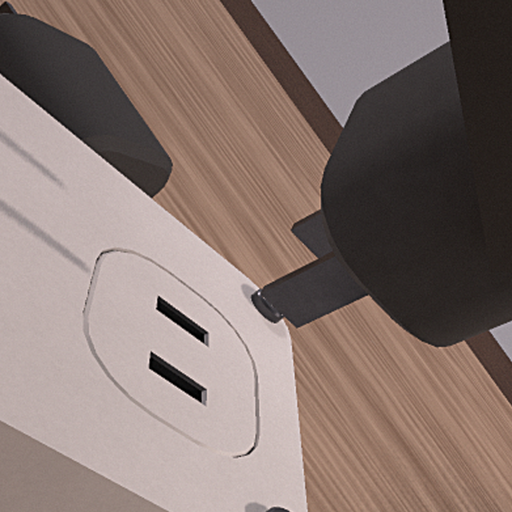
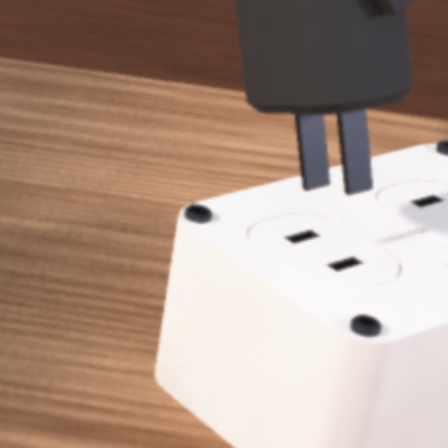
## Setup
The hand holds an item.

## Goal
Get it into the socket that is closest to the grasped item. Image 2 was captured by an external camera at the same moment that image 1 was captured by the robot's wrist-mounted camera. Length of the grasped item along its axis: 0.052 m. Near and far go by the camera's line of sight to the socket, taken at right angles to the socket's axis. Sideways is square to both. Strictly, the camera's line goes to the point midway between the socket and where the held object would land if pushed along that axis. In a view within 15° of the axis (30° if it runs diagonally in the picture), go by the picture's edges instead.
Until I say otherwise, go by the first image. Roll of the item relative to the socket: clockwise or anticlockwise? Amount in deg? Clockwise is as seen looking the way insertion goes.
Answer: clockwise, 4 degrees
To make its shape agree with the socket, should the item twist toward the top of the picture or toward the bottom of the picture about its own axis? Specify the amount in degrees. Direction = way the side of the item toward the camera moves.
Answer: down, 4 degrees
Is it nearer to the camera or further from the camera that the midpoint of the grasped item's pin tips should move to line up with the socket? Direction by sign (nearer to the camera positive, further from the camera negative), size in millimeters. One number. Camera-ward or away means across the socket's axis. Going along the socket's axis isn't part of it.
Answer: 4.1
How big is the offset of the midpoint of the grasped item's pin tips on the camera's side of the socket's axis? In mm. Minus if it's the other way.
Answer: -4.1
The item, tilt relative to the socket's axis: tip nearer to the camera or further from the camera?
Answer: further
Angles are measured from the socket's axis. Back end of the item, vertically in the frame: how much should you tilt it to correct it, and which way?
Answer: 9°, up
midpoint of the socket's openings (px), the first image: [181, 349]
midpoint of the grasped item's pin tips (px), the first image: [293, 275]
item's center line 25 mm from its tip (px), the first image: [450, 196]
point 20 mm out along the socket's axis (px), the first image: [301, 252]
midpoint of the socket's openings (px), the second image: [323, 250]
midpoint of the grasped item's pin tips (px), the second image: [337, 190]
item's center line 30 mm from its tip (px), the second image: [322, 40]
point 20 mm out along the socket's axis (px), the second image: [341, 163]
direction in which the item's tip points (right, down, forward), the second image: [0.14, 0.97, 0.20]
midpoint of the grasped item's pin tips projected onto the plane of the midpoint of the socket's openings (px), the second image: [323, 260]
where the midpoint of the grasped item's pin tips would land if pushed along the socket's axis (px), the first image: [201, 349]
